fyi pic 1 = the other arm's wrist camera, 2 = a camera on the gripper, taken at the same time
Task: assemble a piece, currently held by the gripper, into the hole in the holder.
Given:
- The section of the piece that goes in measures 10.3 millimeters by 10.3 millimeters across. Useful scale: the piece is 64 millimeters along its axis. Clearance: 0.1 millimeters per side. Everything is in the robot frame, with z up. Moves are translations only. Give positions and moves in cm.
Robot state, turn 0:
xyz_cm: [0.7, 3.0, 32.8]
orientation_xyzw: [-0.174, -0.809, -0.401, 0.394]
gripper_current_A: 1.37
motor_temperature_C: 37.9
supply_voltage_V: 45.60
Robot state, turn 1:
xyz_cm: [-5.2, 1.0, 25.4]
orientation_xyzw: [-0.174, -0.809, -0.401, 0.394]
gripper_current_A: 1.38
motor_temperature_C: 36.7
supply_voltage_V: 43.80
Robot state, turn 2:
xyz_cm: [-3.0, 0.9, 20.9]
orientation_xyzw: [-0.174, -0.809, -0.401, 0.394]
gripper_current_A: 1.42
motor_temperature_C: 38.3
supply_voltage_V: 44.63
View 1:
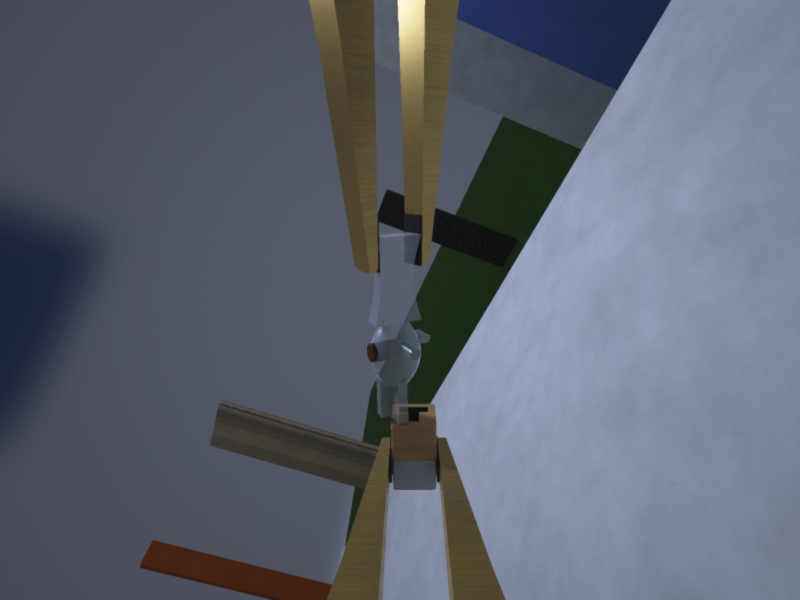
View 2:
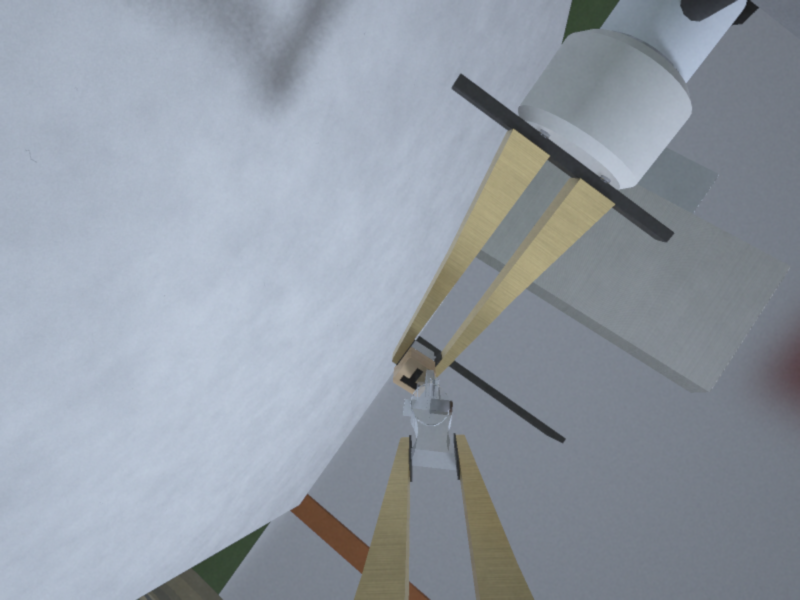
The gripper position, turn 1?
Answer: [-5.2, 1.0, 25.4]

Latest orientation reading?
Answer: [-0.174, -0.809, -0.401, 0.394]

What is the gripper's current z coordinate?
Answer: 20.9
